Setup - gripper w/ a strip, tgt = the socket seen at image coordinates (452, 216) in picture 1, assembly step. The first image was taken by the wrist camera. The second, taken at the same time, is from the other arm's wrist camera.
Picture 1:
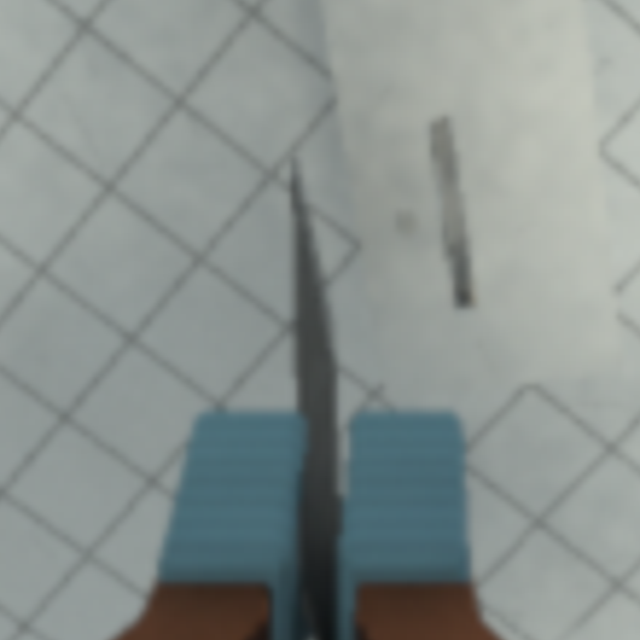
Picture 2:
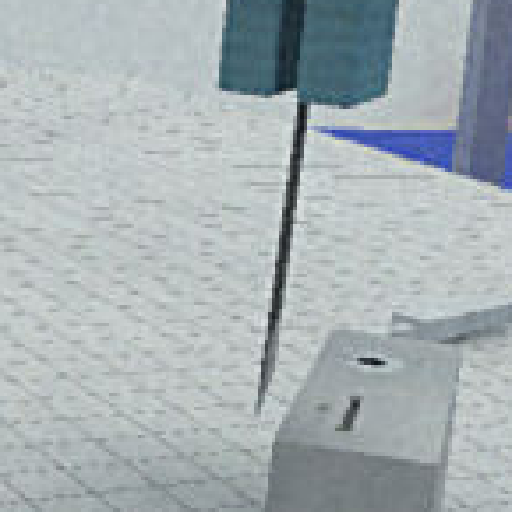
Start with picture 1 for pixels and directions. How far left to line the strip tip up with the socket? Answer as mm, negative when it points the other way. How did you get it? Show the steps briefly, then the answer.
Leading end at (313, 241), socket at (452, 216)
Gap along the axis ≈ 1.2 mm
Pushed straight in, it lands at (313, 236)
Its miss has a component of 137.5 px left
Scale that way ≈ 12.04 px/mm
Offset = 137.5 / 12.04 = 11.4 mm
Answer: -11.4
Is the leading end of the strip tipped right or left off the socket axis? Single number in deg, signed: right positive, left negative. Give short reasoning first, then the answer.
Leading end at (313, 241)
50 mm back along its center line: (325, 591)
If it were straight, that would be at (274, 504)
The difference has a component of 53.7 px right
At about 16.42 px/mm, that's 53.7 / 16.42 = 3.3 mm
Its back end leans asin(3.3 / 50) = 4° that way, so its leading end points left
Answer: -4
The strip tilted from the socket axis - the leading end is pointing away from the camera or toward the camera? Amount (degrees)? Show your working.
Leading end at (313, 241)
50 mm back along its center line: (325, 591)
If it were straight, that would be at (274, 504)
The difference has a component of 87.8 px away from the camera
At about 14.62 px/mm, that's 87.8 / 14.62 = 6.0 mm
Its back end leans asin(6.0 / 50) = 7° that way, so its leading end points toward the camera
Answer: 7 degrees toward
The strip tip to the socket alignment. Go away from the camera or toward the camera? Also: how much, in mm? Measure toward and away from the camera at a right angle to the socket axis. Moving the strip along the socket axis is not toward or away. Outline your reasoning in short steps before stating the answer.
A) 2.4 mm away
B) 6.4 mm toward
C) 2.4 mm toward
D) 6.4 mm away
Picture 1: leading end at (313, 241), socket at (452, 216)
Picture 2: leading end at (265, 391), socket at (350, 412)
Let g be the gap along the axis, d the offset away from picture 1's camera, and s the offset to the right in picture 1
s ≈ -11.4 mm
In picture 1 it looks 1.4 mm out along the axis: 0.3 g + 0.95 d + 0.11 s = 1.4
In picture 2 it looks 1.4 mm out along the axis: 0.96 g - 0.28 d - 0.08 s = 1.4
Solving: g = 1.2 mm, d = 2.4 mm
Answer: C
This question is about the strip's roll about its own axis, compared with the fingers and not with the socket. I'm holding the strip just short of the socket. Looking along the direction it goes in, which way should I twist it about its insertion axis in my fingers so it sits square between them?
Clockwise
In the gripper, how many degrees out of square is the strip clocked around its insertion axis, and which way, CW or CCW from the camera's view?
10° CCW
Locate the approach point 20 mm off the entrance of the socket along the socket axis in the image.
(456, 299)
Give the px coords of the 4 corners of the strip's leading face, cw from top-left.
(290, 158), (297, 157), (334, 320), (327, 321)
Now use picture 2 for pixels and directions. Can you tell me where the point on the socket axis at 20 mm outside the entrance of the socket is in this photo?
(367, 266)
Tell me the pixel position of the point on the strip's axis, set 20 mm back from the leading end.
(283, 252)
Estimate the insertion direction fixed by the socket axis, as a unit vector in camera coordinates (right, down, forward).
[-0.10, 0.98, 0.14]
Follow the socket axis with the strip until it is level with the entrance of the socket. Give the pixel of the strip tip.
(264, 399)
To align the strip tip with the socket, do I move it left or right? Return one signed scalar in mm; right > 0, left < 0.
11.6
